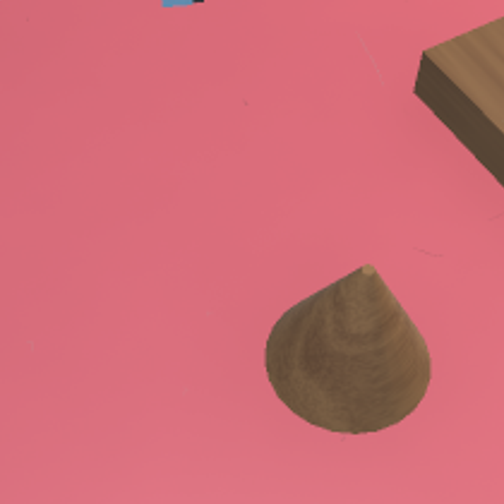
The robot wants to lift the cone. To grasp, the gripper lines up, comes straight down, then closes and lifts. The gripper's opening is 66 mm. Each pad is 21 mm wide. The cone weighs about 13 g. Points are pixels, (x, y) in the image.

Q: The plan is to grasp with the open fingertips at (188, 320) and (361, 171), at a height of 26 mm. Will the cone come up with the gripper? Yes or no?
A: No
